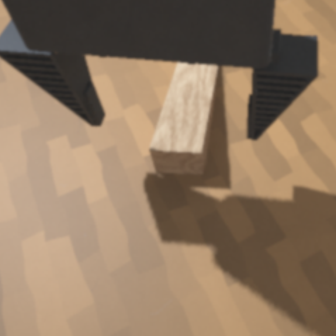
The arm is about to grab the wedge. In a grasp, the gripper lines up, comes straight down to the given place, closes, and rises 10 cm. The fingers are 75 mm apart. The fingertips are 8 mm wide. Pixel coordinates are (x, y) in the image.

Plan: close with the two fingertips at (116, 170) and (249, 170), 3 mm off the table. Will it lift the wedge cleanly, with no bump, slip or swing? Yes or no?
Yes
